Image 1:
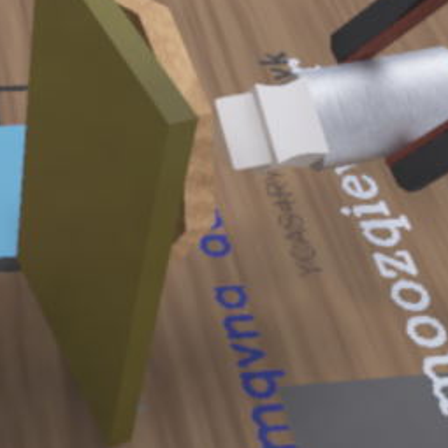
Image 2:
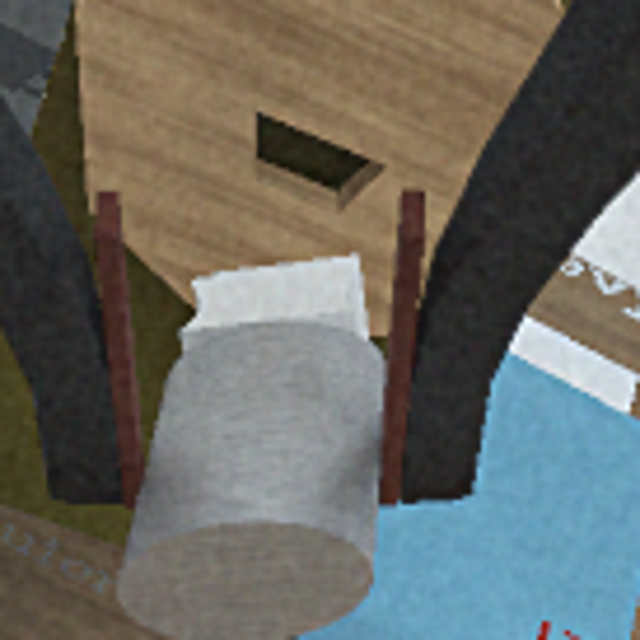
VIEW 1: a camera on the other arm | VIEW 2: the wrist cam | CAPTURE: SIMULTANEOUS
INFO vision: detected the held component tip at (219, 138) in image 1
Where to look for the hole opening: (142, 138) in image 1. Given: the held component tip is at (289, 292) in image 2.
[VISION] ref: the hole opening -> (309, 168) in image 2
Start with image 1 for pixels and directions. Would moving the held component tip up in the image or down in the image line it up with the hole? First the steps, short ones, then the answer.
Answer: Tip at (219, 138), hole at (142, 138)
Gap along the axis ≈ 19.9 mm
Pushed straight in, it lands at (138, 158)
Its miss has a component of 18.3 px down in the image
Scale that way ≈ 4.69 px/mm
Offset = 18.3 / 4.69 = 3.9 mm
Answer: up
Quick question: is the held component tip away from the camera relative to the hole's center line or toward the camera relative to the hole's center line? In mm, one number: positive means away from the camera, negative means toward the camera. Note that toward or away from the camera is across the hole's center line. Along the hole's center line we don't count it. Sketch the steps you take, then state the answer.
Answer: Image 1: tip at (219, 138), hole at (142, 138)
Image 2: tip at (289, 292), hole at (309, 168)
Let g be the gap along the axis, d the offset away from image 1's camera, and s the offset downward in image 1
s ≈ 3.9 mm
In image 1 it looks 16.5 mm out along the axis: 0.92 g - 0.39 d = 16.5
In image 2 it looks 13.0 mm out along the axis: 0.39 g + 0.87 d + 0.31 s = 13.0
Solving: g = 19.9 mm, d = 4.6 mm
Answer: 4.6
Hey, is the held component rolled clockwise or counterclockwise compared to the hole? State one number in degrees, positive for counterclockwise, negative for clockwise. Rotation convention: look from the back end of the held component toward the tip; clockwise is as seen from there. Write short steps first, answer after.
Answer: Across its tip, its midline runs from (210, 106) to (228, 171)
Matched to the hole, that would run from (205, 116) to (233, 161)
So it's rolled about 31° counterclockwise
Answer: 31
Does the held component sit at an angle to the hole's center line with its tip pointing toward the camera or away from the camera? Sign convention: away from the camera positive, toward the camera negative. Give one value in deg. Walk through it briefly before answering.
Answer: Tip at (219, 138)
50 mm back along its center line: (414, 101)
If it were straight, that would be at (405, 93)
The difference has a component of 6.7 px toward the camera
At about 2.6 px/mm, that's 6.7 / 2.6 = 2.6 mm
Its back end leans asin(2.6 / 50) = 3° that way, so its tip points away from the camera
Answer: 3
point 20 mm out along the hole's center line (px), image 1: (224, 119)
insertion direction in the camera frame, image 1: [-0.92, 0.21, -0.33]
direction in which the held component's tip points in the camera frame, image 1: [-0.94, 0.17, -0.28]
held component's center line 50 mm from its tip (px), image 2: (253, 522)
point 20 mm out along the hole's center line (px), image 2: (308, 243)
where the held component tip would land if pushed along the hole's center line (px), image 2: (291, 215)
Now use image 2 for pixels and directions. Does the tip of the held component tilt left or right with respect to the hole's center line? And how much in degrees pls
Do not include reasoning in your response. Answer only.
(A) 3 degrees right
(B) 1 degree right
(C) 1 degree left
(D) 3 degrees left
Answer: A
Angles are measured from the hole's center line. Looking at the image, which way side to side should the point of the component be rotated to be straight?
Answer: Left
